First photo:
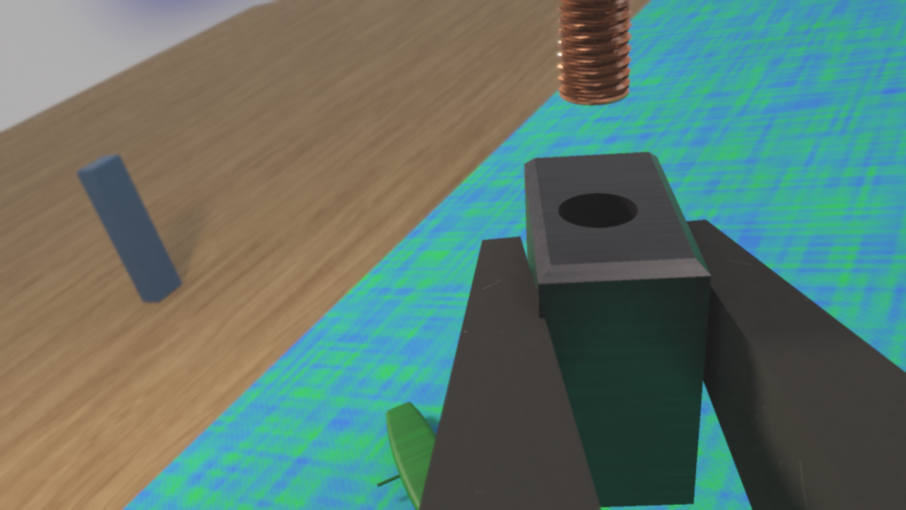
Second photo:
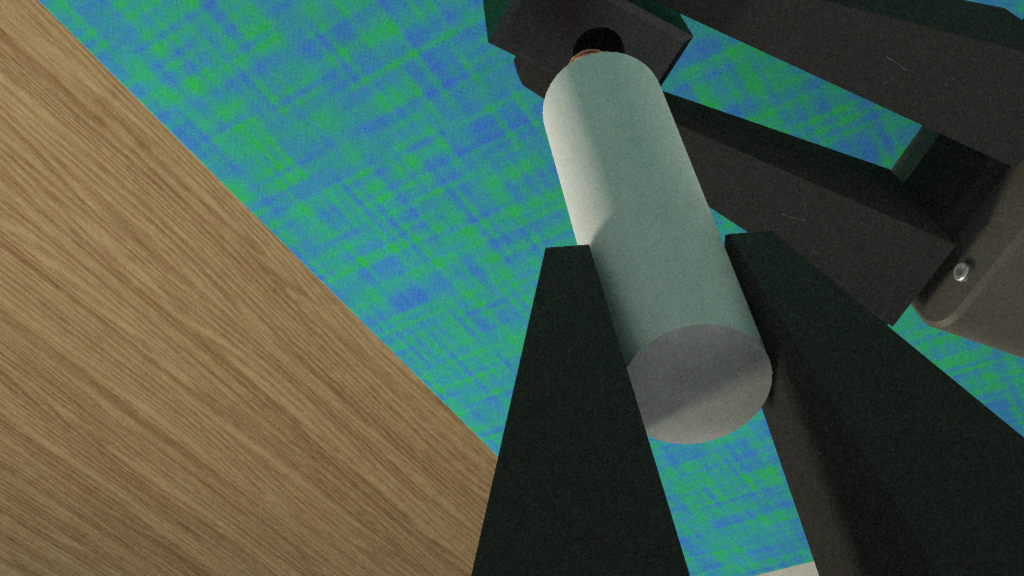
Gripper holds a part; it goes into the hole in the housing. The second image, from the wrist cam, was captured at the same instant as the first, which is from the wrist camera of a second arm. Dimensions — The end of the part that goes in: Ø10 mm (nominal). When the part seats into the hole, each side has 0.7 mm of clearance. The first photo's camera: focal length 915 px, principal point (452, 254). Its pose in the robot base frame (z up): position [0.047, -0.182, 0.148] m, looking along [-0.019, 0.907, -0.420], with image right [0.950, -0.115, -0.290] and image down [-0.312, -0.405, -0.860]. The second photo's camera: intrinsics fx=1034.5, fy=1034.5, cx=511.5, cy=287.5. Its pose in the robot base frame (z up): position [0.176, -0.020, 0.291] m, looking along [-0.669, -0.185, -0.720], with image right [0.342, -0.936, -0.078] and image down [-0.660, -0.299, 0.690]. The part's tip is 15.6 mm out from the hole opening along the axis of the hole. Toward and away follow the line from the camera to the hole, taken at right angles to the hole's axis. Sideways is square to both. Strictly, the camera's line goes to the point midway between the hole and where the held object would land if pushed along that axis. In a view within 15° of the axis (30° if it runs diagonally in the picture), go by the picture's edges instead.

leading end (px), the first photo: (593, 94)
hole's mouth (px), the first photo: (597, 209)
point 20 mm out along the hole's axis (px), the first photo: (598, 73)
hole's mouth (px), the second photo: (598, 52)
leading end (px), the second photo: (590, 71)
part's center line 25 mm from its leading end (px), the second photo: (607, 122)
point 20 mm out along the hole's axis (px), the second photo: (611, 88)
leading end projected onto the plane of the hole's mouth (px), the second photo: (581, 43)
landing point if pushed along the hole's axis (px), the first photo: (593, 196)
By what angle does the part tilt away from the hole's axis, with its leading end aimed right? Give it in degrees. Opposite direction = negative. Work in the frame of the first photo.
0
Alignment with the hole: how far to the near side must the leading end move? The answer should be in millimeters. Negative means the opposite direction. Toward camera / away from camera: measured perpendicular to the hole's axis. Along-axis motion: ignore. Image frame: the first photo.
4.4
